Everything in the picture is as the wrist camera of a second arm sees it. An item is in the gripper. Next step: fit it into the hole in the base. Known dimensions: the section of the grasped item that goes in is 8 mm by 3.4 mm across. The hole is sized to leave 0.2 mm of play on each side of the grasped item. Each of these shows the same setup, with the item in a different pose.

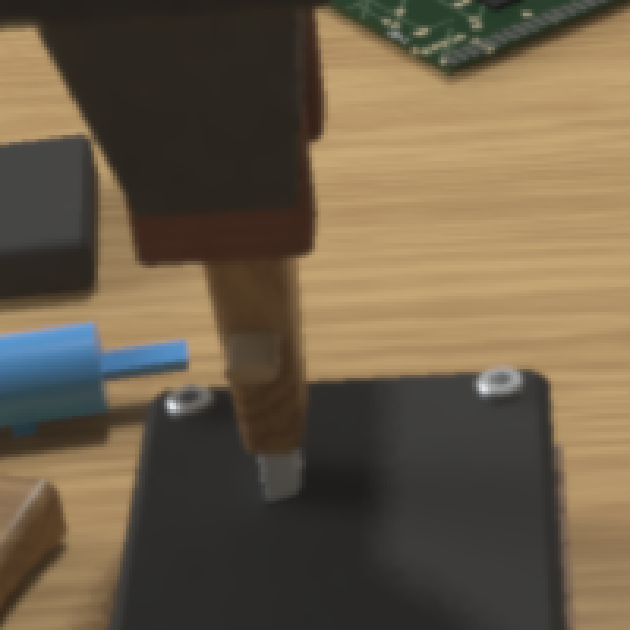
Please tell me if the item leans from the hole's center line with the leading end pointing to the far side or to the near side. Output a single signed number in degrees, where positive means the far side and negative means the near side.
0
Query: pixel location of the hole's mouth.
[285, 480]
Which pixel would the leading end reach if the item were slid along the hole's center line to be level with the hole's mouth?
[285, 480]
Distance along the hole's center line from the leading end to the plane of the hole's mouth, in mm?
0.1 mm

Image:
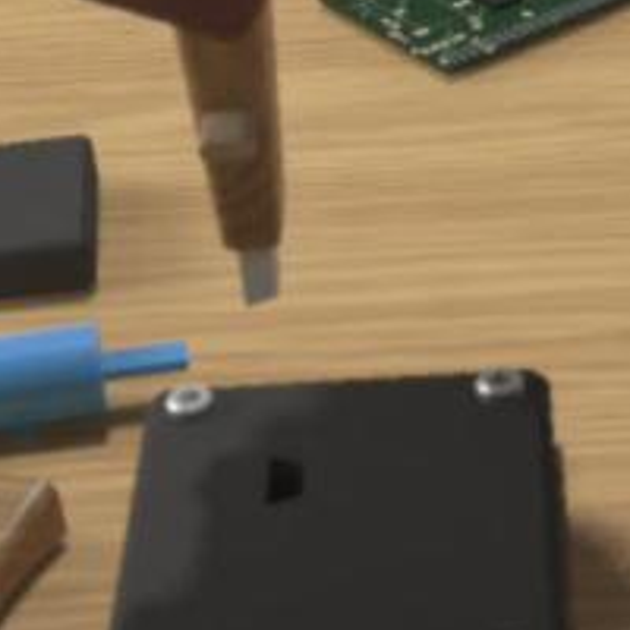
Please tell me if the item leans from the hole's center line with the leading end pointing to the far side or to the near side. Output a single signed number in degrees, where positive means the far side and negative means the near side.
0
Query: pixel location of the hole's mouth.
[285, 480]
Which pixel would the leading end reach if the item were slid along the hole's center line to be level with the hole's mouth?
[285, 442]
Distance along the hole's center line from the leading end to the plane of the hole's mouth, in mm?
19.6 mm
